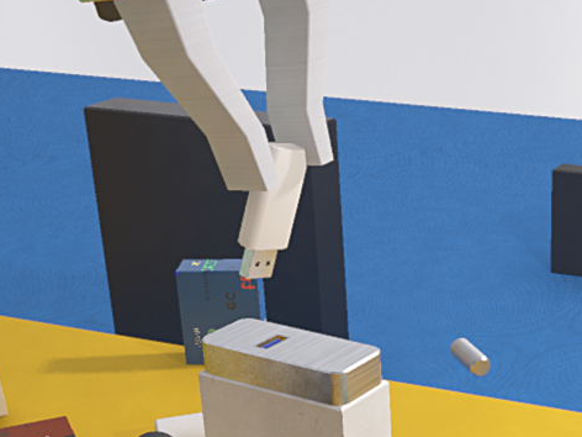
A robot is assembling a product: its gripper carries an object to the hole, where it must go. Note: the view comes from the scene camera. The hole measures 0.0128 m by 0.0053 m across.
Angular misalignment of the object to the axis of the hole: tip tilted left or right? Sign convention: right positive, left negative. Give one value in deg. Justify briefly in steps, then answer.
Tip at (255, 275)
30 mm back along its center line: (273, 198)
If it were straight, that would be at (248, 195)
The difference has a component of 25.1 px right
At about 2.86 px/mm, that's 25.1 / 2.86 = 8.8 mm
Its top leans asin(8.8 / 30) = 17° that way, so its tip points left
=> -17
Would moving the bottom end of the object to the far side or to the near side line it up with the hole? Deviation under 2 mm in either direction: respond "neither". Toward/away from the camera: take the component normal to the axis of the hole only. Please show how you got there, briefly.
Tip at (255, 275), hole at (272, 341)
Gap along the axis ≈ 25.3 mm
Pushed straight in, it lands at (260, 339)
Its miss has a component of 3.0 px to the far side
Scale that way ≈ 0.99 px/mm
Offset = 3.0 / 0.99 = 3.0 mm
=> Near side
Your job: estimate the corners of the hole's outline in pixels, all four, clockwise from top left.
(255, 346), (277, 335), (288, 337), (266, 348)
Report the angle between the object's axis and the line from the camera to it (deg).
71
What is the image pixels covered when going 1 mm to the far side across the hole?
1.0
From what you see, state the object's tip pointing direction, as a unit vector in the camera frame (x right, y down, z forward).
[-0.30, 0.89, 0.35]
